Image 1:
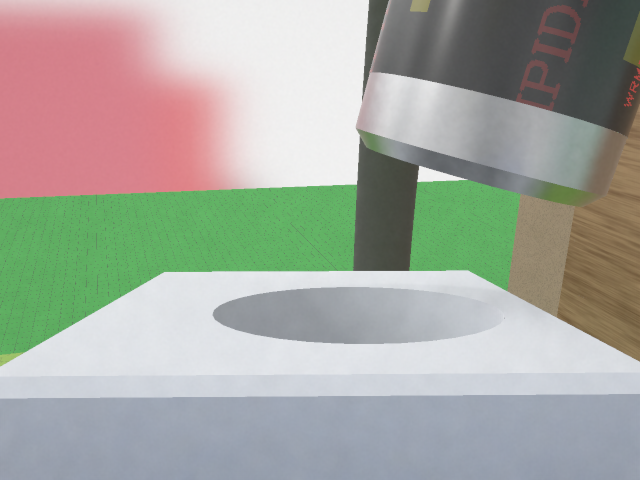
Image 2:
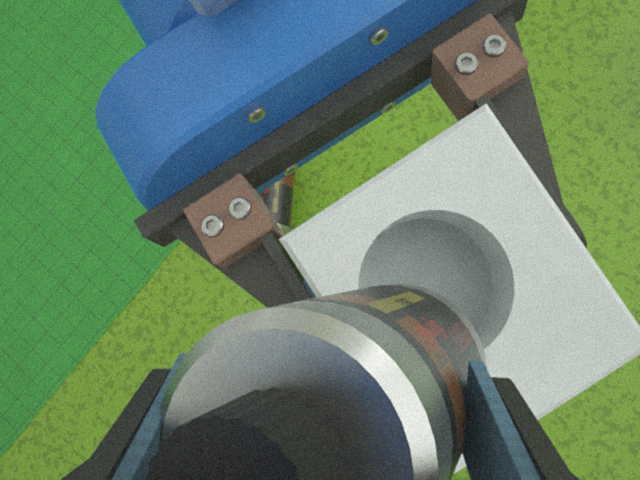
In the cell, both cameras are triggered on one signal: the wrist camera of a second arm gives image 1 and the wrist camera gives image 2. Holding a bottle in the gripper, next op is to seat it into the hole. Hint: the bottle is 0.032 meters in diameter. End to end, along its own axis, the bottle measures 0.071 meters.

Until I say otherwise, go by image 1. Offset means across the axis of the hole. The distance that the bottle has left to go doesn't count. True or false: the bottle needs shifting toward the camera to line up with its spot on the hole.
True

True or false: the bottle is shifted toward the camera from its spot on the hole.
False

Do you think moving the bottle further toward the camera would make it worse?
No

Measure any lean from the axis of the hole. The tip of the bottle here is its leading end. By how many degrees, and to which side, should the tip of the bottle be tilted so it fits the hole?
16° to the right

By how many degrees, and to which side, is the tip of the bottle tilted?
16° to the left

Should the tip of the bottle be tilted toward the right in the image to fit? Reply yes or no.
yes

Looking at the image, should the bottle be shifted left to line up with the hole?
Yes

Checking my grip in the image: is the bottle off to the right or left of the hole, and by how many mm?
Right, 13.8 mm

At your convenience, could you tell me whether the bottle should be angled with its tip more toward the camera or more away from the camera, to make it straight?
Toward
